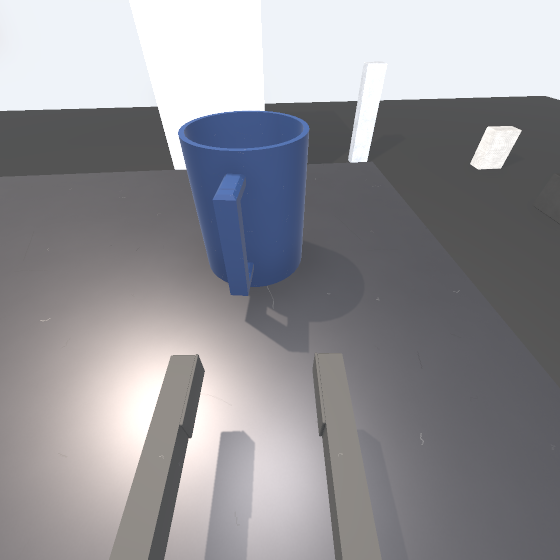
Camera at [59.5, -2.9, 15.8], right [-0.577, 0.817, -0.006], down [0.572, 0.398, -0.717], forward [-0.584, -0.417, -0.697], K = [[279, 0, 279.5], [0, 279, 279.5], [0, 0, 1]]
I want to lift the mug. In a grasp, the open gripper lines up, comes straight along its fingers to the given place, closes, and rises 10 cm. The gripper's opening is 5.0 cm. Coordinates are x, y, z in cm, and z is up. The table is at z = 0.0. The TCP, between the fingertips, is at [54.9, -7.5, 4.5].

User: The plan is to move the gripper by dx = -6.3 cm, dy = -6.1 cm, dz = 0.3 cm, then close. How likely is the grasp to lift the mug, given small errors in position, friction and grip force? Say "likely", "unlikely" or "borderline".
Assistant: likely

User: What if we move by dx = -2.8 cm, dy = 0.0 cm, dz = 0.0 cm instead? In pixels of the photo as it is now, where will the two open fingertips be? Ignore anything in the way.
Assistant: [243, 321] and [341, 319]

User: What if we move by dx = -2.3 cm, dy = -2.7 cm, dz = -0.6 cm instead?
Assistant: [199, 311] and [290, 310]

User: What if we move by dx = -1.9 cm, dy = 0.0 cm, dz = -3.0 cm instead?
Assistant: [237, 364] and [326, 363]

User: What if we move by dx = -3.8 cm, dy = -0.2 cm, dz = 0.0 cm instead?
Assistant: [251, 307] and [346, 306]
